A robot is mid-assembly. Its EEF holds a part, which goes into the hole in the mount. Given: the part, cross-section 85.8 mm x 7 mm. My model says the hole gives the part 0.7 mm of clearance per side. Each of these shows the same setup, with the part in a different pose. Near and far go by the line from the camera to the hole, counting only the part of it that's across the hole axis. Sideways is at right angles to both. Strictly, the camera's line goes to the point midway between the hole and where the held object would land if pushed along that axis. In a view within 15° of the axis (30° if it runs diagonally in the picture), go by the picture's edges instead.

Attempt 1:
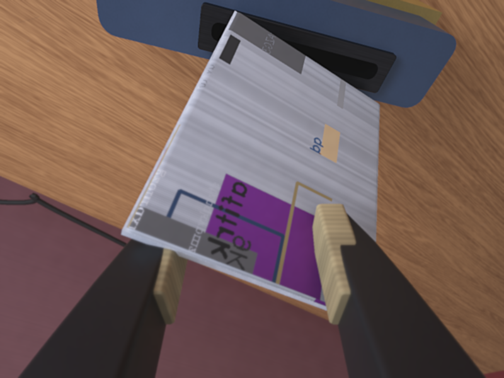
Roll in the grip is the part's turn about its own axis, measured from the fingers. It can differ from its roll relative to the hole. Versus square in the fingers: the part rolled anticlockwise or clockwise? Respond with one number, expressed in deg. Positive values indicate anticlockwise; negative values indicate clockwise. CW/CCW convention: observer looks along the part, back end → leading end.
-26
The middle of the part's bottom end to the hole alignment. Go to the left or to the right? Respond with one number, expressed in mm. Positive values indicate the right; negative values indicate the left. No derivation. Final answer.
-5
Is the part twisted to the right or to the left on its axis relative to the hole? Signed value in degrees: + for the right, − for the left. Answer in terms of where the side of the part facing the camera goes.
16
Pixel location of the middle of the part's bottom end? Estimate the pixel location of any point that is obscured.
(310, 66)
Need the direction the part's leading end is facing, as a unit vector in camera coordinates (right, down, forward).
[0.24, -0.83, 0.50]

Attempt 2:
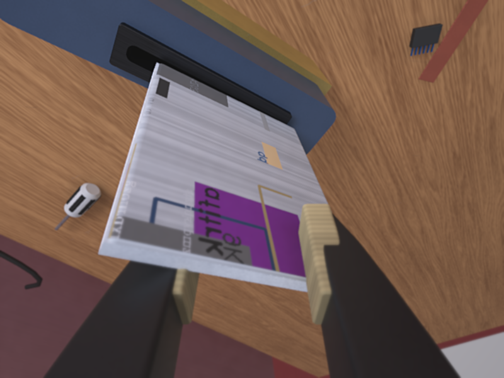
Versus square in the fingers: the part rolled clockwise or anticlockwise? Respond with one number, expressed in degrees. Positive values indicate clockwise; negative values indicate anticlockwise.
31
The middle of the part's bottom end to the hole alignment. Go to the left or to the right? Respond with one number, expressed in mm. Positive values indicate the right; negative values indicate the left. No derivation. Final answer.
-12
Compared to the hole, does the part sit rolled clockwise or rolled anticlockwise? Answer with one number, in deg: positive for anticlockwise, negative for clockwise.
0
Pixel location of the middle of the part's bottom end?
(232, 104)
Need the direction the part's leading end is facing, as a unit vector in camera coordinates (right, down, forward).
[-0.13, -0.68, 0.72]

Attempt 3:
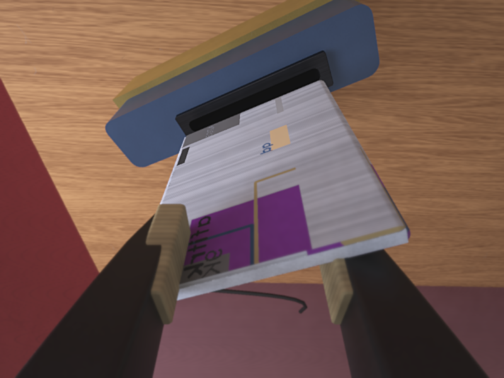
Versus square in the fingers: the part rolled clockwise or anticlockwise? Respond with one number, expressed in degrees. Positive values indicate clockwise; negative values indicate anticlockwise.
-24
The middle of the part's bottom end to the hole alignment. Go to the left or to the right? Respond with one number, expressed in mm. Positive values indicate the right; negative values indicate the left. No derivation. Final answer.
0
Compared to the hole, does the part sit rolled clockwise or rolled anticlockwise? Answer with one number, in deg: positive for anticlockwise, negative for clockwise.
0
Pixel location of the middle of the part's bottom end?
(251, 114)
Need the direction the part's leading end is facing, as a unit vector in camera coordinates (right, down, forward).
[0.00, -0.63, 0.78]

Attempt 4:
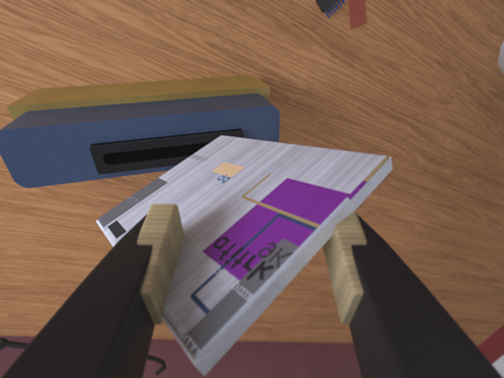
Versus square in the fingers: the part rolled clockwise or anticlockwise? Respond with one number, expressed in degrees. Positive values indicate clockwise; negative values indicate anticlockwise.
-27
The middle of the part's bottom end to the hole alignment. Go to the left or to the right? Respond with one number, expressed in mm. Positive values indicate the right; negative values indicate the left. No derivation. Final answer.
3
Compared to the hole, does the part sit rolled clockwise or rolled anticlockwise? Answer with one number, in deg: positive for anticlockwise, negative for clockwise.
19
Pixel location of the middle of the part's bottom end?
(168, 176)
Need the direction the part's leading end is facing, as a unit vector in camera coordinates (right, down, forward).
[-0.62, -0.21, 0.76]

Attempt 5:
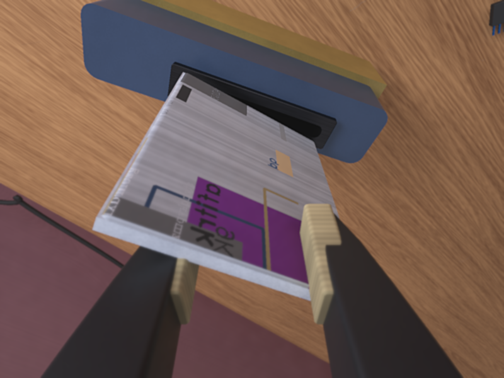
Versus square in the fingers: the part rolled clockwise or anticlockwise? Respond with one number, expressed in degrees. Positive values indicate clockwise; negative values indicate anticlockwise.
30
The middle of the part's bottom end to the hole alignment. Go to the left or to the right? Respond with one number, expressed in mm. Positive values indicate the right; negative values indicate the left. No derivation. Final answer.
-1
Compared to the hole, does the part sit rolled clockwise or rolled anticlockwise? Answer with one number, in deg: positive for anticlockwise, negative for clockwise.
-12
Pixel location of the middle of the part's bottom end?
(252, 114)
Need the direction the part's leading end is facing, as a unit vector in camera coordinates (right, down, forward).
[0.00, -0.63, 0.78]

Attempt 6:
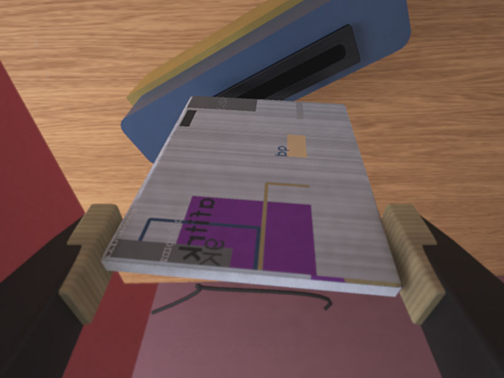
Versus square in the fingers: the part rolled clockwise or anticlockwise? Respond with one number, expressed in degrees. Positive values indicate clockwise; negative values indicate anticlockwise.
1
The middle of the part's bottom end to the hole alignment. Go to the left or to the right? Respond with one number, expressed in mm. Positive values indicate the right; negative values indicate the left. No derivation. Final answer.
4
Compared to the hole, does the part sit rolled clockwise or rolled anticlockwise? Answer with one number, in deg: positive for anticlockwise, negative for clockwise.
-29
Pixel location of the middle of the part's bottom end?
(267, 105)
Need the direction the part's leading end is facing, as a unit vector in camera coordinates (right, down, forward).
[0.09, -0.68, 0.73]

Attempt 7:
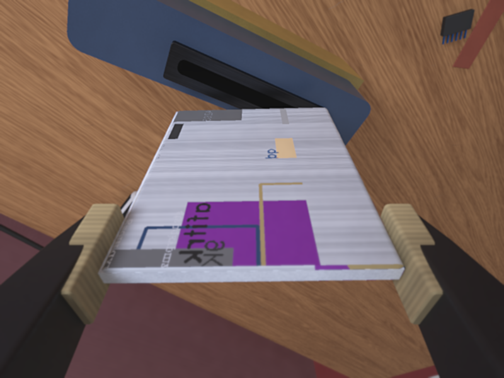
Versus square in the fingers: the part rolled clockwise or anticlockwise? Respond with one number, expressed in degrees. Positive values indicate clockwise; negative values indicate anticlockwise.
-1
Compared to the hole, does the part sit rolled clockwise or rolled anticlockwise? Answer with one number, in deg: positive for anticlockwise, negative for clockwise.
26
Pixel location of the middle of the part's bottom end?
(252, 114)
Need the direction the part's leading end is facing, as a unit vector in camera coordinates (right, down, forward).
[0.00, -0.63, 0.78]

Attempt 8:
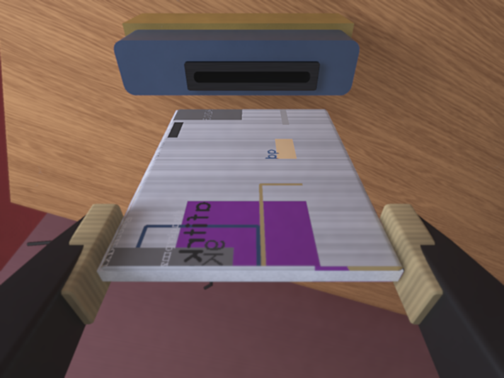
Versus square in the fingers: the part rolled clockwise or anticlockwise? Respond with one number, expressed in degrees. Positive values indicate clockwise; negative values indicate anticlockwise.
0
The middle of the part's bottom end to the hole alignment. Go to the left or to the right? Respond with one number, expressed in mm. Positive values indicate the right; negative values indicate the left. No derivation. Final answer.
0
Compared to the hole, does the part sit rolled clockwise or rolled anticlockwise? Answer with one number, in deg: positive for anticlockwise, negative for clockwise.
0
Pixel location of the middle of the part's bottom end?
(252, 114)
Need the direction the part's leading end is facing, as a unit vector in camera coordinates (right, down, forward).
[0.00, -0.63, 0.78]
